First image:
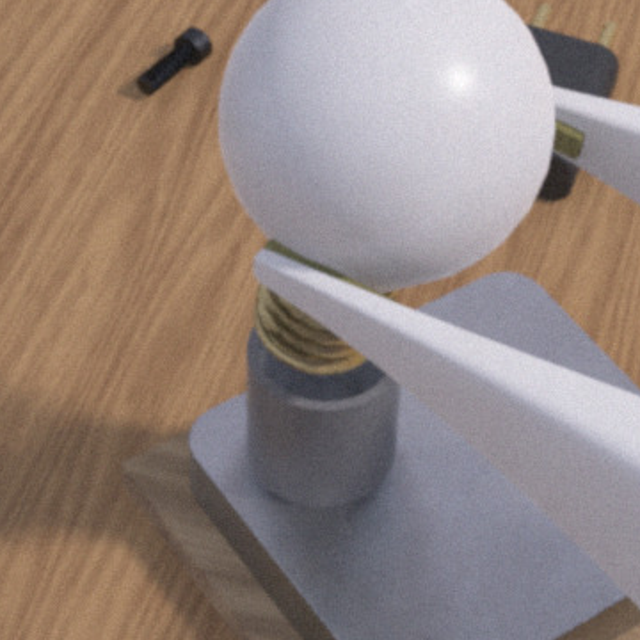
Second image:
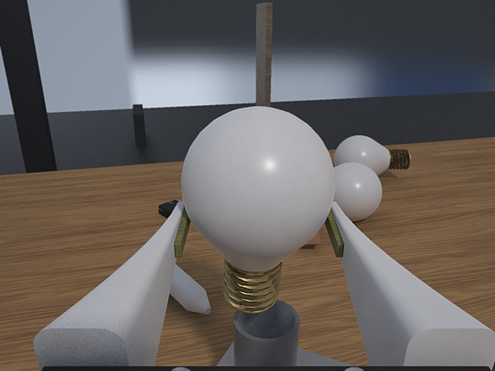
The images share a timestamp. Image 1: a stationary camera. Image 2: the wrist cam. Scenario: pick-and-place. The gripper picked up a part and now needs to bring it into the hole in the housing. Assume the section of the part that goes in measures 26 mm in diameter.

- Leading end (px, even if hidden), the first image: (316, 324)
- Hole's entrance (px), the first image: (325, 349)
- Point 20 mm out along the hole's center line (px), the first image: (328, 282)
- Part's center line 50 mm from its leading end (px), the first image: (374, 157)
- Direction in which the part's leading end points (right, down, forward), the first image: [-0.30, 0.63, 0.72]
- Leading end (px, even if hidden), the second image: (251, 293)
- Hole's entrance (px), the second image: (266, 318)
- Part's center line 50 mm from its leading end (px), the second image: (256, 204)
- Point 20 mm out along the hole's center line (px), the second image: (267, 283)
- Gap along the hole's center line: 16.0 mm
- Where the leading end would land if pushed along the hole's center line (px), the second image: (250, 321)
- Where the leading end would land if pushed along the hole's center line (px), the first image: (314, 377)
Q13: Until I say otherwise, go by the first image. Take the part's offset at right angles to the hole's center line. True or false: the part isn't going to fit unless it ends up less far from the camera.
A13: False
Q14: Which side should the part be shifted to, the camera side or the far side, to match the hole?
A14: The far side, 7.4 mm.
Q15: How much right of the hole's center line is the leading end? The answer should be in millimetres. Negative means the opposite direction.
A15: -2.1
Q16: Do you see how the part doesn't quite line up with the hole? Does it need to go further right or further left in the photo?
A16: It needs to go further right.
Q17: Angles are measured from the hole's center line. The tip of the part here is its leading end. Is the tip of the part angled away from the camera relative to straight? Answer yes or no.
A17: yes
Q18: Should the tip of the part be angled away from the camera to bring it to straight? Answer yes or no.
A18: no
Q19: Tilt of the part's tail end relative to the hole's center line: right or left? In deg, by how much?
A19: Right, 11 degrees
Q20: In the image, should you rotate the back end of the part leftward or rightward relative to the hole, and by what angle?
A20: Leftward, 11°
